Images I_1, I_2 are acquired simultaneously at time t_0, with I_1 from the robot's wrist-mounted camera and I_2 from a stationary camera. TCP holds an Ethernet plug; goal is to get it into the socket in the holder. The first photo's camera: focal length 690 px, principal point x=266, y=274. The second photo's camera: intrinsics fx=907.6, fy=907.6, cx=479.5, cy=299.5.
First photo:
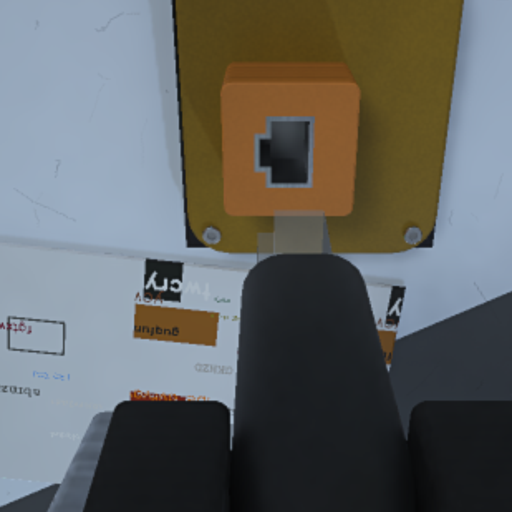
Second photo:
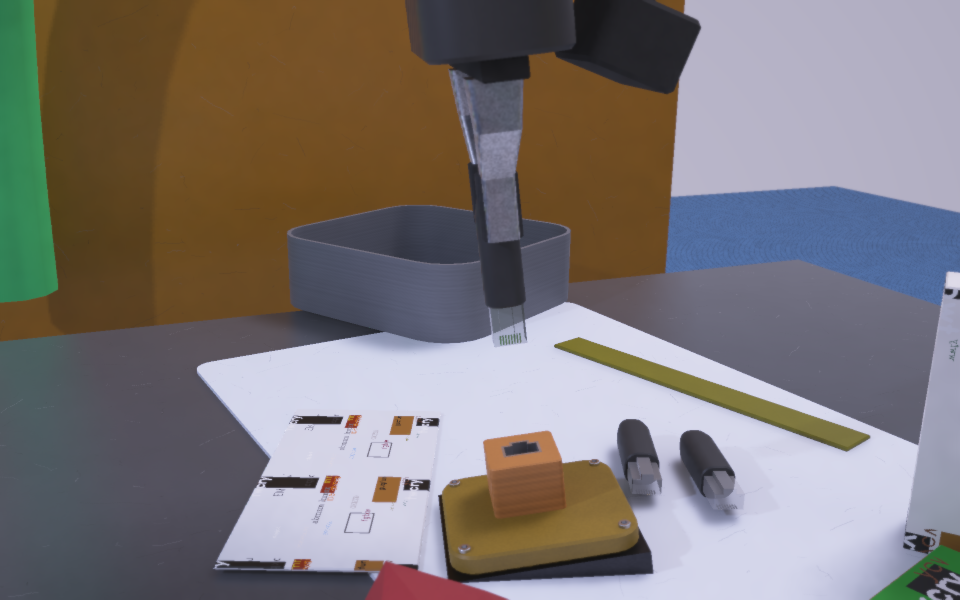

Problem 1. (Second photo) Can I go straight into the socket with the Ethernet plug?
Yes. It's lined up and straight, so guide it straight in.
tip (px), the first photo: x=298, y=248
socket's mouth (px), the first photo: x=289, y=153
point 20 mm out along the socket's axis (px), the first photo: x=293, y=191
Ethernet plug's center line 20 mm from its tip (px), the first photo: x=305, y=328
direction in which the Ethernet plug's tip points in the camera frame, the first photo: [0.00, -0.47, 0.88]
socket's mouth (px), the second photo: x=521, y=449
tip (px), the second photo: x=509, y=342
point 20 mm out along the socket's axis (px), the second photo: x=515, y=399
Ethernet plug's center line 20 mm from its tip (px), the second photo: x=503, y=288
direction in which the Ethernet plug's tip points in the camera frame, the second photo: [0.11, 0.95, 0.29]
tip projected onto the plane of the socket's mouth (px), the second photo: x=521, y=449
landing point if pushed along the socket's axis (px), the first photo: x=289, y=152
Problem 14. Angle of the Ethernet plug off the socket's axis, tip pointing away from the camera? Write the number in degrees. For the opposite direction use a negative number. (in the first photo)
0
